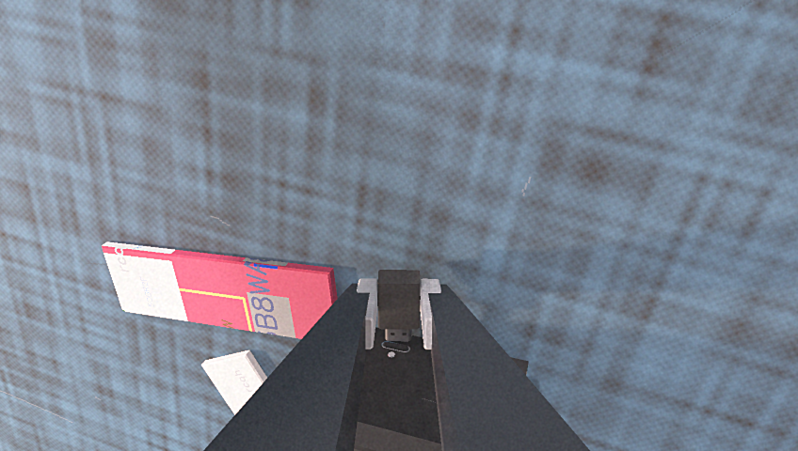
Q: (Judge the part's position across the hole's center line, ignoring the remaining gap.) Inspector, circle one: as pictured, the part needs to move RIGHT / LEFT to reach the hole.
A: Left
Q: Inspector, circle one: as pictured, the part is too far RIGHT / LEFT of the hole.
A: Right
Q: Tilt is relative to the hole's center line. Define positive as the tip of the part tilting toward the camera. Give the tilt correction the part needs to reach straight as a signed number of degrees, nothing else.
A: 4
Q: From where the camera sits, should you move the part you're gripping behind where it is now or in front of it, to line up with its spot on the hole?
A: In front
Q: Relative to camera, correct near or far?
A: Near
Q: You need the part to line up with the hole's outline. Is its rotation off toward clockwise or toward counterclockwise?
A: It's off toward counterclockwise.
